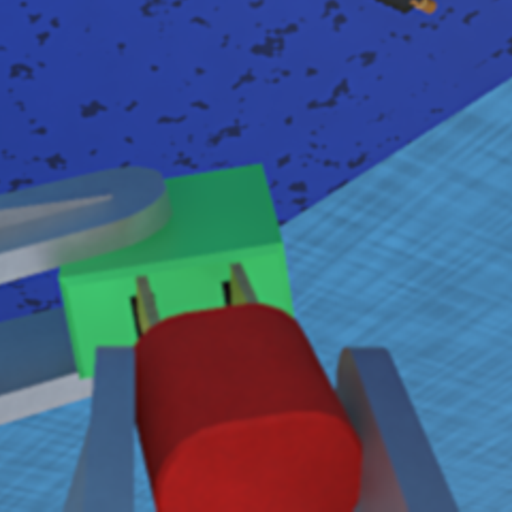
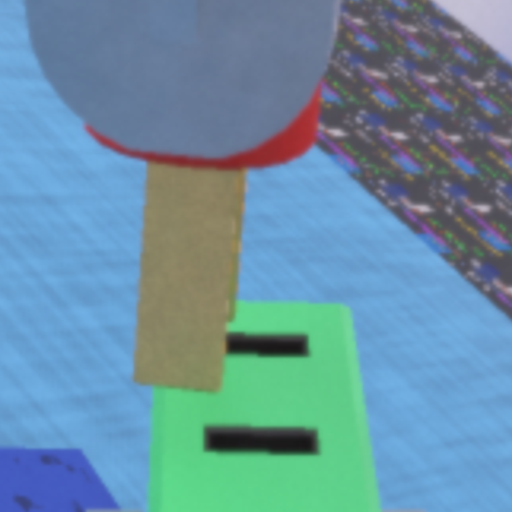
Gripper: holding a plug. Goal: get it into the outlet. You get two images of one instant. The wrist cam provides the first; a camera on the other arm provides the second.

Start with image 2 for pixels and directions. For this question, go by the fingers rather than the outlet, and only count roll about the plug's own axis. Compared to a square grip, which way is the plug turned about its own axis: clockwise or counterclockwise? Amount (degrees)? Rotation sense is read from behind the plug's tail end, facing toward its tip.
4.4° counterclockwise
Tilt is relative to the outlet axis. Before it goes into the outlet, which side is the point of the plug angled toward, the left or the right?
It's angled toward the left.
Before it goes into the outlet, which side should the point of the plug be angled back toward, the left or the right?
It should be angled back toward the right.
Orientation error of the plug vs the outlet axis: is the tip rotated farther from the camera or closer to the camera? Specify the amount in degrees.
7.9° closer
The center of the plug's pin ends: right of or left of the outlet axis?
left
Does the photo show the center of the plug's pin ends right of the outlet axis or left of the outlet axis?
left
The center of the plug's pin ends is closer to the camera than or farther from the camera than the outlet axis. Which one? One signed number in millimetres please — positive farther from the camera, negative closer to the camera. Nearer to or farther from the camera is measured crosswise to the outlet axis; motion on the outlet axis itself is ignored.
+0.2
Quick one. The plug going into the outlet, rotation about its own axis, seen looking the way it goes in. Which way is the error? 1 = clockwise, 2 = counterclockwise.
1
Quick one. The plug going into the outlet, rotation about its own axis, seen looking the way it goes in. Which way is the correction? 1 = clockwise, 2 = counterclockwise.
2
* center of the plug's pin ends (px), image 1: [189, 289]
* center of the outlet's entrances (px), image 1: [192, 313]
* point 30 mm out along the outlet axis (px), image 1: [205, 448]
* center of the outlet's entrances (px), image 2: [258, 390]
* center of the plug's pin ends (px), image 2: [186, 350]
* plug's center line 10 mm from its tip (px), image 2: [195, 224]
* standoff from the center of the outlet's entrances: 3.1 mm
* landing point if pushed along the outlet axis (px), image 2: [185, 385]
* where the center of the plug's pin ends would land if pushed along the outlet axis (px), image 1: [188, 278]
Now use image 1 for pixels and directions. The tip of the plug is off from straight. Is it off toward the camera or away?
toward
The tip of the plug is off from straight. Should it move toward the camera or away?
away
